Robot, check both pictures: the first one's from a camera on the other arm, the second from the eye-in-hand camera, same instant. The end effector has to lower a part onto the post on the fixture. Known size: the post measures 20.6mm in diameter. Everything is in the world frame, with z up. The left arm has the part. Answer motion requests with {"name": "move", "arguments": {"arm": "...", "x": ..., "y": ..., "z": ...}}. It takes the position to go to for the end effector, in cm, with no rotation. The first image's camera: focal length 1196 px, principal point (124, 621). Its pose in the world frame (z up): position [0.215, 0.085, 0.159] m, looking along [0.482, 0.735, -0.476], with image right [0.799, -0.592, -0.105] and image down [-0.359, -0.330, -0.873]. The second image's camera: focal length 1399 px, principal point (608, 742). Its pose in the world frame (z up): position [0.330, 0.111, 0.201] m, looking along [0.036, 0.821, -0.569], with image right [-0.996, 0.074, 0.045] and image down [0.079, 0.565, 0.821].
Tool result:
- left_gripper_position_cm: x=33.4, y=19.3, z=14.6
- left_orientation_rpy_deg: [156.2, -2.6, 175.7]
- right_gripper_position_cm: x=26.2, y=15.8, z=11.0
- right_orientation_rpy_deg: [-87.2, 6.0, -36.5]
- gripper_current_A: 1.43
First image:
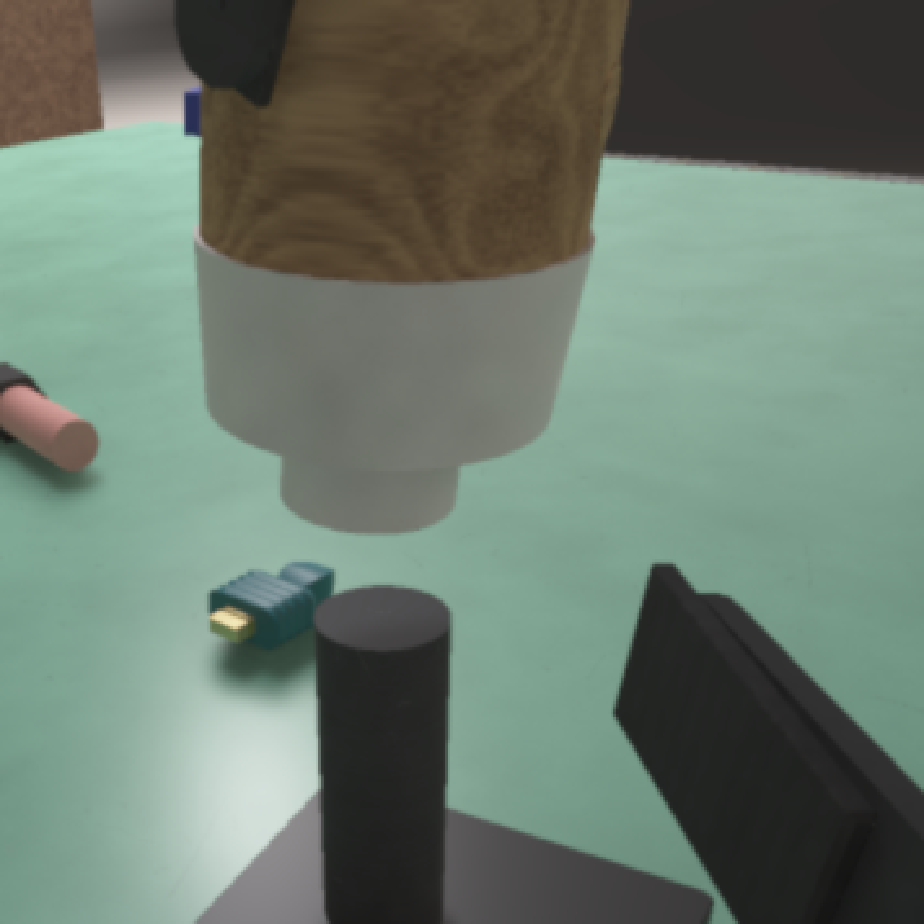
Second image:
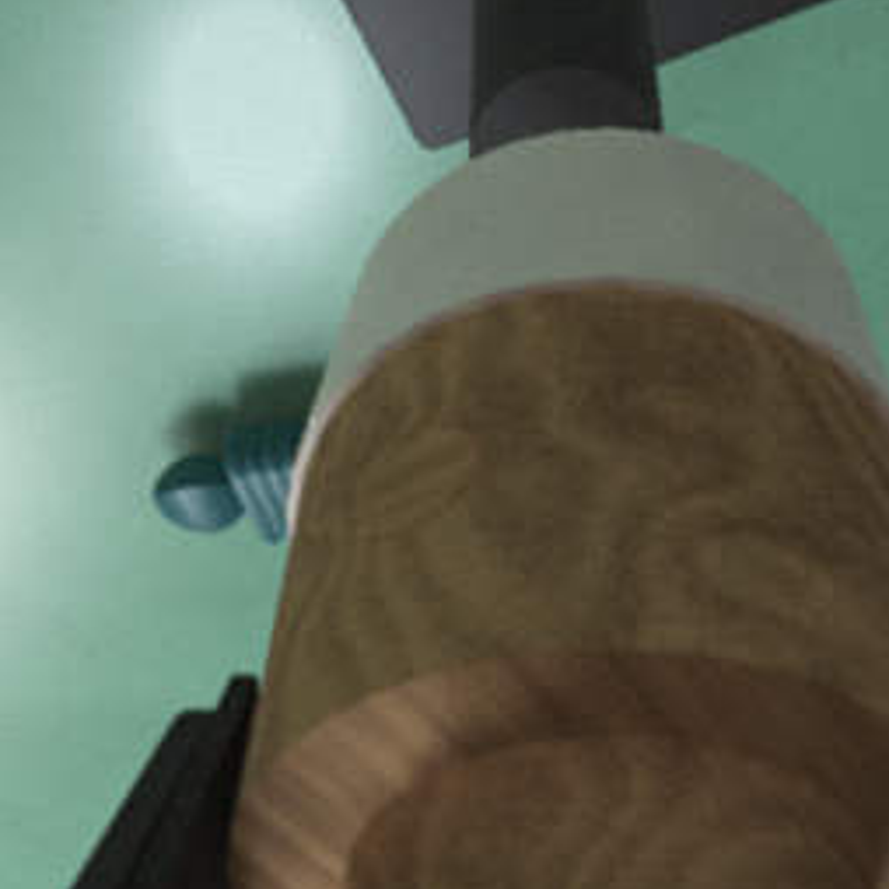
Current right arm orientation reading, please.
[-87.2, 6.0, -36.5]
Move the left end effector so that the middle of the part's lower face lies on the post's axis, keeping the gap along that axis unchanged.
{"name": "move", "arguments": {"arm": "left", "x": 33.7, "y": 19.3, "z": 14.6}}
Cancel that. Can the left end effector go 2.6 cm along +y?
{"name": "move", "arguments": {"arm": "left", "x": 33.4, "y": 21.9, "z": 14.6}}
